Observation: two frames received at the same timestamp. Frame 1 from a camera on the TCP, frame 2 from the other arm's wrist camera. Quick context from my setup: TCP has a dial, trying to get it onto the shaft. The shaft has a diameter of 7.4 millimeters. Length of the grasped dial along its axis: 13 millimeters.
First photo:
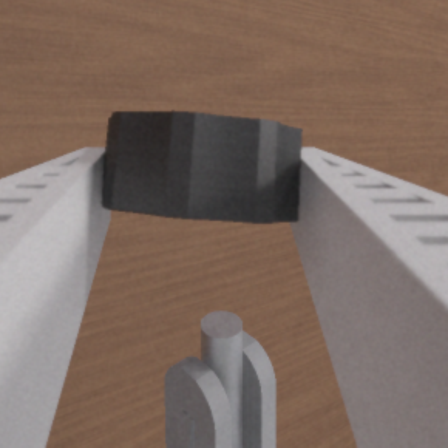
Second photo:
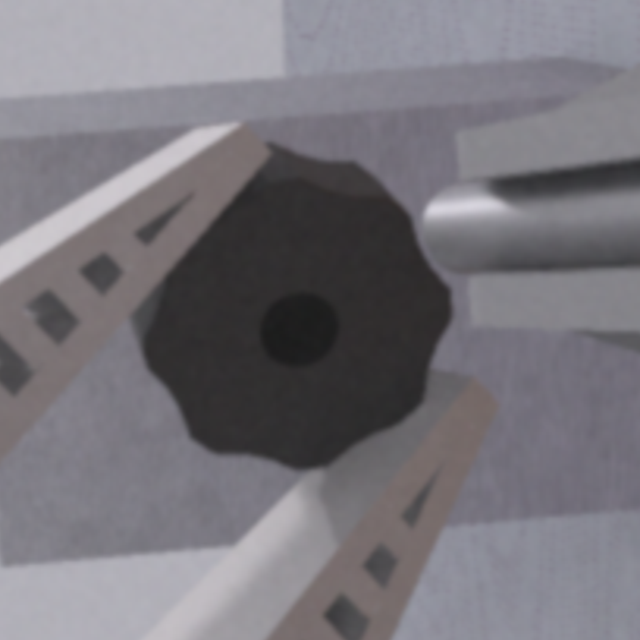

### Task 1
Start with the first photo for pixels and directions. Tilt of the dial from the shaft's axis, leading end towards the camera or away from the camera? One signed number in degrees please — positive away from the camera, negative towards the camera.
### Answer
-23
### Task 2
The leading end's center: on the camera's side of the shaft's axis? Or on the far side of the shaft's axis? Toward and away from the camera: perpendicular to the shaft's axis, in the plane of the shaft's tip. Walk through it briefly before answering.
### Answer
The first photo: leading end at (197, 212), shaft at (221, 324)
The second photo: leading end at (299, 330), shaft at (462, 229)
Let g be the gap along the axis, d the offset away from the first photo's camera, and s the offset to the right in the first photo
s ≈ -3.7 mm
In the first photo it looks 15.2 mm out along the axis: 0.8 g + 0.6 d + 0.01 s = 15.2
In the second photo it looks 15.9 mm out along the axis: 0.51 g - 0.64 d + 0.57 s = 15.9
Solving: g = 25.1 mm, d = -8.1 mm
Answer: Camera's side
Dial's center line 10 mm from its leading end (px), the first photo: (202, 145)
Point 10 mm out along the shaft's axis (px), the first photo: (221, 272)
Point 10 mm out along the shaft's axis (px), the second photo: (403, 234)
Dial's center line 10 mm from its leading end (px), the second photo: (278, 295)
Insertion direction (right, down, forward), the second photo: [0.28, 0.00, -0.96]
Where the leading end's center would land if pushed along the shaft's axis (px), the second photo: (431, 332)
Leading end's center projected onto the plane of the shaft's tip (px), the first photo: (199, 357)
